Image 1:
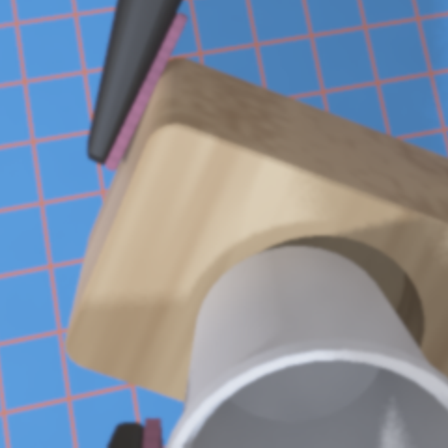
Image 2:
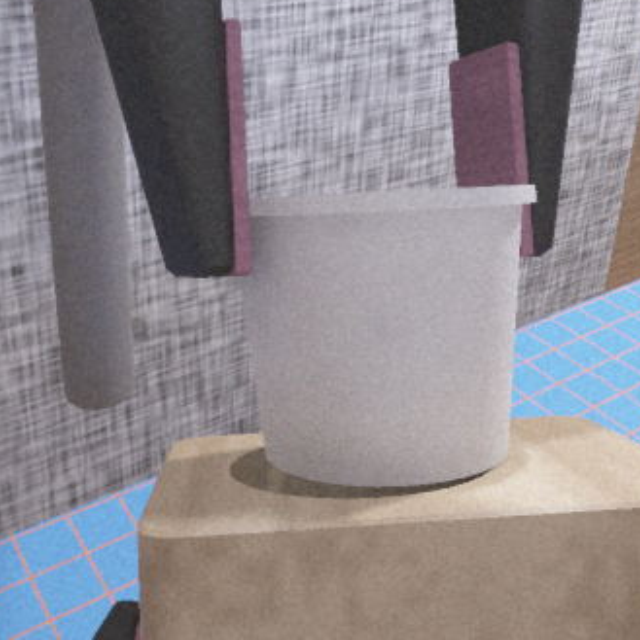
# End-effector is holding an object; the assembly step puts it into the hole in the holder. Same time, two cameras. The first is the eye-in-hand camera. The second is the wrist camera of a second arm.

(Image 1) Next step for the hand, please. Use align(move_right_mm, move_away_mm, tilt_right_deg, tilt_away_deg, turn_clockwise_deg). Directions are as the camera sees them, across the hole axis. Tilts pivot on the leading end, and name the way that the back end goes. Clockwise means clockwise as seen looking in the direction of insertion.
align(3.7, 0.2, -2, 3, 0)
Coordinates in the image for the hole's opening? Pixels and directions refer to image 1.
[318, 329]
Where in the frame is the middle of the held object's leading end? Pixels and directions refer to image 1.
[293, 336]
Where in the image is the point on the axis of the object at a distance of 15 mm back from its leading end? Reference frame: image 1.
[309, 407]
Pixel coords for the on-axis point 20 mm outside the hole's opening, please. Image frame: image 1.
[340, 433]
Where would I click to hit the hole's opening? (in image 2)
[360, 460]
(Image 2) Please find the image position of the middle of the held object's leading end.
[385, 446]
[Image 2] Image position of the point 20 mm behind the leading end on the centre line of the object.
[377, 279]
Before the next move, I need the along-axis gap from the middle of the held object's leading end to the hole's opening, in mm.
1
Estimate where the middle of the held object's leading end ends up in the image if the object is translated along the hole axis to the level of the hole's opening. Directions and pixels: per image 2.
[385, 455]
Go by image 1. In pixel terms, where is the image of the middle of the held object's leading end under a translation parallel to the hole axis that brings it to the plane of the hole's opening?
[292, 332]
